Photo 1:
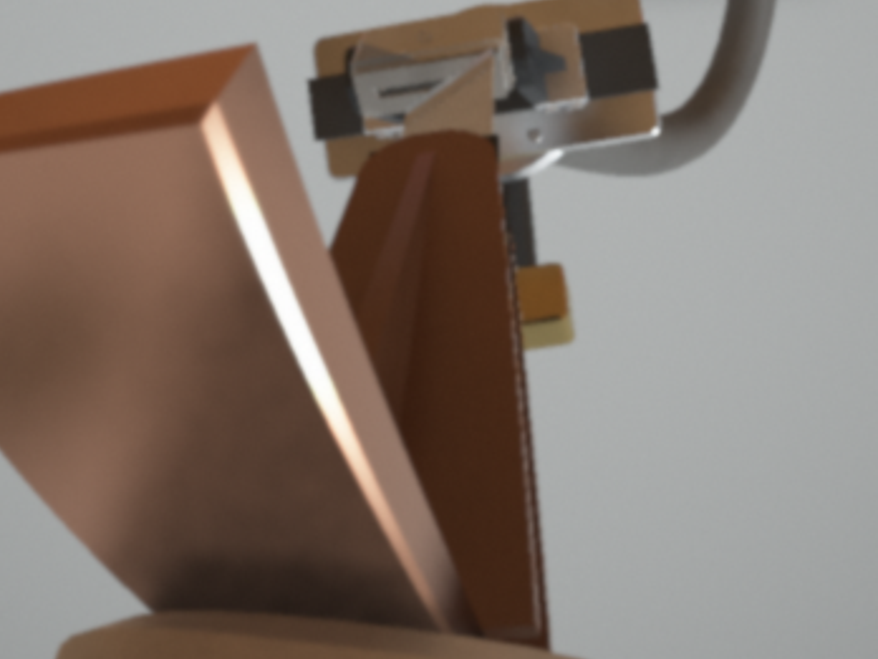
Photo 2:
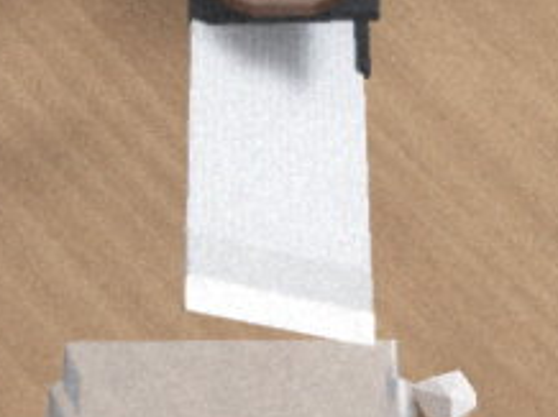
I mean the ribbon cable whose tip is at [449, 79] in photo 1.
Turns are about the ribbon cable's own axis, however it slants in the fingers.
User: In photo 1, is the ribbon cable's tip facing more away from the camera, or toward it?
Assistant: Away
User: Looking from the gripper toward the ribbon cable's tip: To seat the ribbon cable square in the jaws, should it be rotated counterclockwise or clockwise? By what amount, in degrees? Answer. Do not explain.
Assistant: Clockwise, 28°
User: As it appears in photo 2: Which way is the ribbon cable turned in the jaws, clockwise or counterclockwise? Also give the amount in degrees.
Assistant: Clockwise, 28°
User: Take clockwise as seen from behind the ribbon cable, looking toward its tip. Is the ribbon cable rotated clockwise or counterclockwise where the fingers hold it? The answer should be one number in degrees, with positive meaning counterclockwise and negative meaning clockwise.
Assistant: 28
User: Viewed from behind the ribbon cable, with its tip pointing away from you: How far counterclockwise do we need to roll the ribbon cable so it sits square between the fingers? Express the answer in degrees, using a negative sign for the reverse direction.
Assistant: -28
